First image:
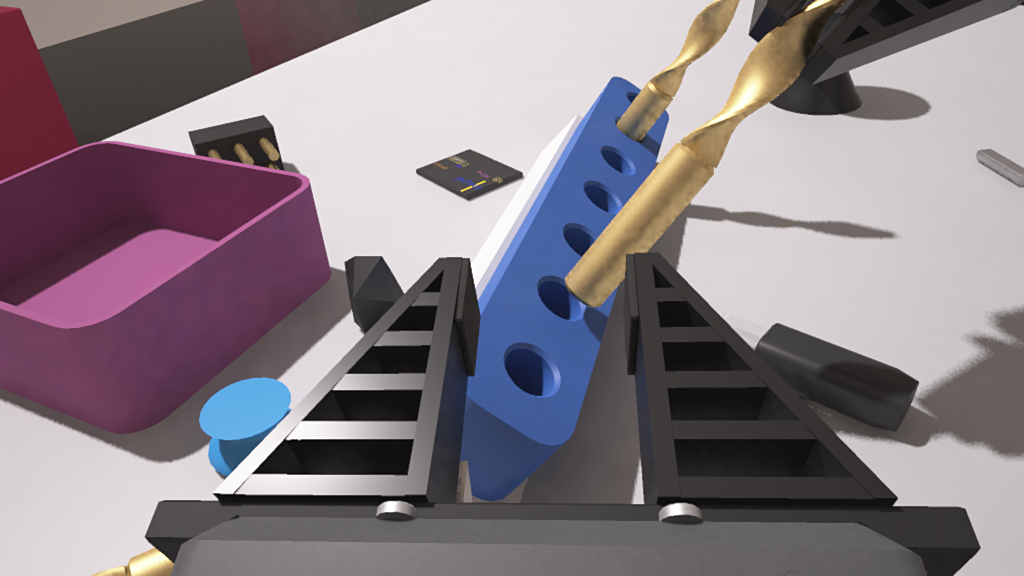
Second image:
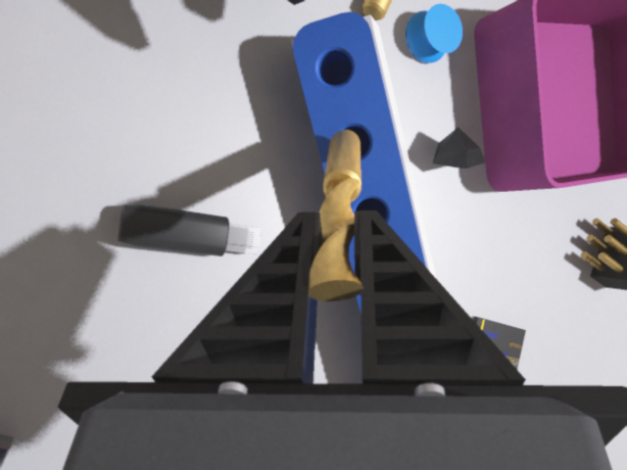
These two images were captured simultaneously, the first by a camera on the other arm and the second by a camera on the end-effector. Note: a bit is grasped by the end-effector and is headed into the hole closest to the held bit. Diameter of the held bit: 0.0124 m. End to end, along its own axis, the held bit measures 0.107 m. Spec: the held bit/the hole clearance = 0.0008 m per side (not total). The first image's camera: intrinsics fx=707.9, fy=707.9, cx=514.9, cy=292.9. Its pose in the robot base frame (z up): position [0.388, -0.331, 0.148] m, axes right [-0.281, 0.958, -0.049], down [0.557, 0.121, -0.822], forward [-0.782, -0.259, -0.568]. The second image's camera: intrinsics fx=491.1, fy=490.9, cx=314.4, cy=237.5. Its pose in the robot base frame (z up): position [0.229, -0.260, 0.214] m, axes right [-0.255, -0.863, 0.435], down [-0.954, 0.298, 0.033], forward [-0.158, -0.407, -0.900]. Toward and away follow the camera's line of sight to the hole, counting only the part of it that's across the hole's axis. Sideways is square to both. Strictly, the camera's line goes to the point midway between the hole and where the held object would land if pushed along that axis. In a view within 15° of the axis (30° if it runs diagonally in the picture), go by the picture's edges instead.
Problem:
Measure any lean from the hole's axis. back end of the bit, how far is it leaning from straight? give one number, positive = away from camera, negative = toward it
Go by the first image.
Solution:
+17°
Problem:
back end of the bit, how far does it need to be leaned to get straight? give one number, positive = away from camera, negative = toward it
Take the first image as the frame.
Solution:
-17°
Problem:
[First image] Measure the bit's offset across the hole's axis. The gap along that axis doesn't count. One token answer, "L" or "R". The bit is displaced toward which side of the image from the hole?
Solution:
R
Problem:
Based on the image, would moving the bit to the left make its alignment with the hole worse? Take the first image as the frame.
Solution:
No
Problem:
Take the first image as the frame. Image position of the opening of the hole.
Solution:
(561, 297)
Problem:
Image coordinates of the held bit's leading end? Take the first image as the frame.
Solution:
(580, 294)
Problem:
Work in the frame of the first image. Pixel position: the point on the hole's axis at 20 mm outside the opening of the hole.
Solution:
(601, 250)
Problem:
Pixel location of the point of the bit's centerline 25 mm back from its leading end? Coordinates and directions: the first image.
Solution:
(638, 225)
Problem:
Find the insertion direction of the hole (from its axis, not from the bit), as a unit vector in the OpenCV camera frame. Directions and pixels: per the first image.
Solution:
[-0.48, 0.62, 0.62]
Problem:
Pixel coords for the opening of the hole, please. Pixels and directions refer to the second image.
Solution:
(353, 142)
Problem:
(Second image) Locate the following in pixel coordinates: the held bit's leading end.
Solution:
(344, 143)
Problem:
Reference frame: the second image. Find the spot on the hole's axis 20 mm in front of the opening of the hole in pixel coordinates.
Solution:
(351, 142)
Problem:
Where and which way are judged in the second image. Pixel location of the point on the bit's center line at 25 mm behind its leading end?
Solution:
(343, 164)
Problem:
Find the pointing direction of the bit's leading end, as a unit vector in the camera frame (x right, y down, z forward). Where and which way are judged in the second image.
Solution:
[0.07, -0.47, 0.88]
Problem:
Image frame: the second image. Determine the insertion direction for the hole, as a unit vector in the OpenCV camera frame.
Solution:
[0.11, -0.19, 0.98]
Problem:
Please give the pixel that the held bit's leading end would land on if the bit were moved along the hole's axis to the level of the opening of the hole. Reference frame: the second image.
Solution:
(345, 143)
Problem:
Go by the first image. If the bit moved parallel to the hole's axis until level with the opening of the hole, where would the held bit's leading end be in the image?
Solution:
(571, 305)
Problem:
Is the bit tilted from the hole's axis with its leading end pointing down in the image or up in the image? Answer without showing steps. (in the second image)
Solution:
up
